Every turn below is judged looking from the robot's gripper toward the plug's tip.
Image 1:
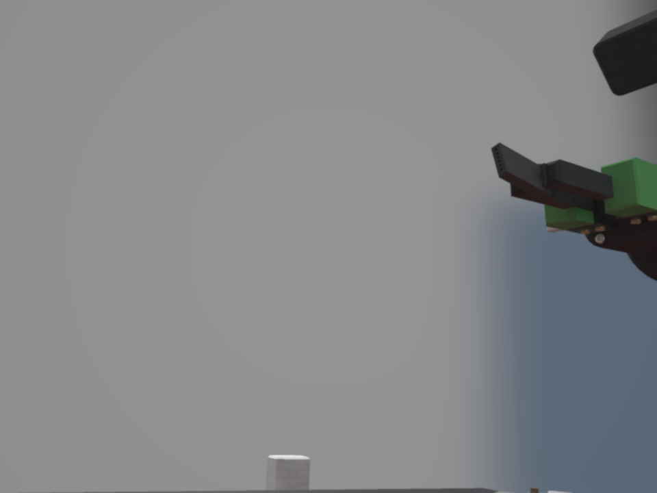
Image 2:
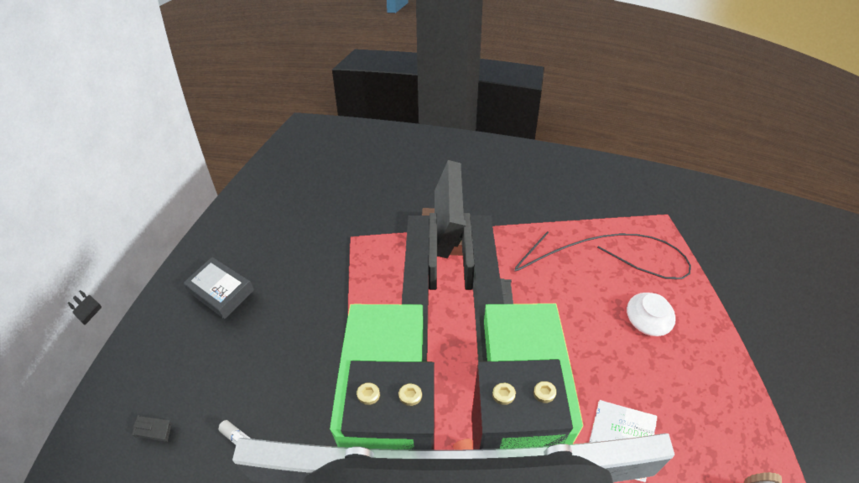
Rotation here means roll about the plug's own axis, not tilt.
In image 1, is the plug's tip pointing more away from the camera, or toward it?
toward
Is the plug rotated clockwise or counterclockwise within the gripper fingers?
clockwise
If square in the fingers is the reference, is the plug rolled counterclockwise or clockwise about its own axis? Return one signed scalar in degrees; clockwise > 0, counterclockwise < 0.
17.7
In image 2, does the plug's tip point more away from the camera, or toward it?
away
